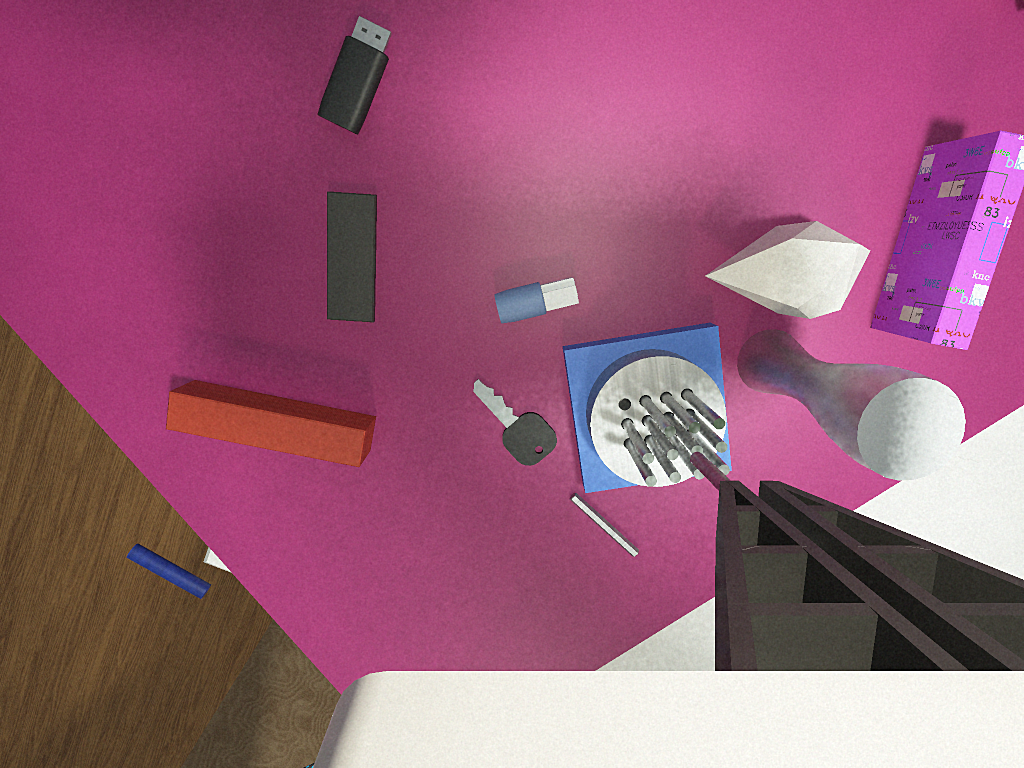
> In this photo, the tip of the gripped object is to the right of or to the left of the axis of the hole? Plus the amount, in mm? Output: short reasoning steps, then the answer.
Tip at (696, 458), hole at (624, 404)
Gap along the axis ≈ 84.8 mm
Pushed straight in, it lands at (641, 392)
Its miss has a component of 16.5 px to the right
Scale that way ≈ 2.33 px/mm
Offset = 16.5 / 2.33 = 7.1 mm
Final answer: 7.1 mm right
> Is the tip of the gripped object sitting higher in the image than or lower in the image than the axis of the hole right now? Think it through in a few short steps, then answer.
Tip at (696, 458), hole at (624, 404)
Gap along the axis ≈ 84.8 mm
Pushed straight in, it lands at (641, 392)
Its miss has a component of 12.1 px toward the top of the picture
Scale that way ≈ 2.27 px/mm
Offset = 12.1 / 2.27 = 5.3 mm
Final answer: higher
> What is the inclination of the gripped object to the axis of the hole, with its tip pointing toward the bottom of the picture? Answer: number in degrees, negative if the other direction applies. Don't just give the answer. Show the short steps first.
Tip at (696, 458)
10 mm back along its center line: (708, 470)
If it were straight, that would be at (706, 470)
The difference has a component of 0.1 px toward the top of the picture
At about 3.32 px/mm, that's 0.1 / 3.32 = 0.0 mm
Its tail end leans asin(0.0 / 10) = 0° that way
Final answer: 0
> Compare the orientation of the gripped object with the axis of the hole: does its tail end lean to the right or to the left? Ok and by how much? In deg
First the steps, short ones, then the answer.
Tip at (696, 458)
10 mm back along its center line: (708, 470)
If it were straight, that would be at (706, 470)
The difference has a component of 2.3 px to the right
At about 3.51 px/mm, that's 2.3 / 3.51 = 0.7 mm
Its tail end leans asin(0.7 / 10) = 4° that way, so its tip points to the left
Final answer: 4 degrees right
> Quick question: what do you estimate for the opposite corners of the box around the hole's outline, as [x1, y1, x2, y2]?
[618, 398, 631, 410]
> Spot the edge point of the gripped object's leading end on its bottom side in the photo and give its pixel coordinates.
(696, 465)
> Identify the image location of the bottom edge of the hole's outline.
(624, 410)
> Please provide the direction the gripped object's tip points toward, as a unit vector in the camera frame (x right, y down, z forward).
[-0.06, -0.22, 0.97]
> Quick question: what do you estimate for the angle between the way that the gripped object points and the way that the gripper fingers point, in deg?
4
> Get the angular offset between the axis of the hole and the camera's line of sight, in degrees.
18
